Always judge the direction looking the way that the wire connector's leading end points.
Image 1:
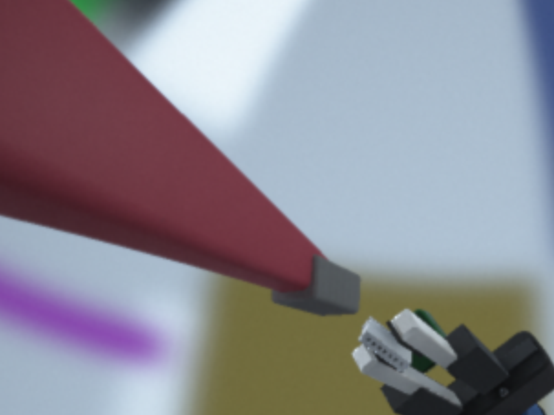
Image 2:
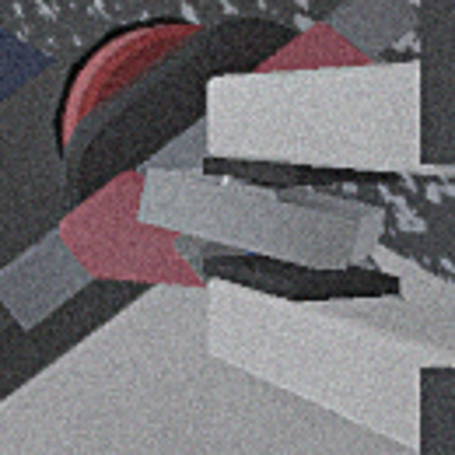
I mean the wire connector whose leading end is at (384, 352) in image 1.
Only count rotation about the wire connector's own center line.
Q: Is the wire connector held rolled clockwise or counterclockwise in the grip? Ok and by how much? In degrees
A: Clockwise, 13 degrees
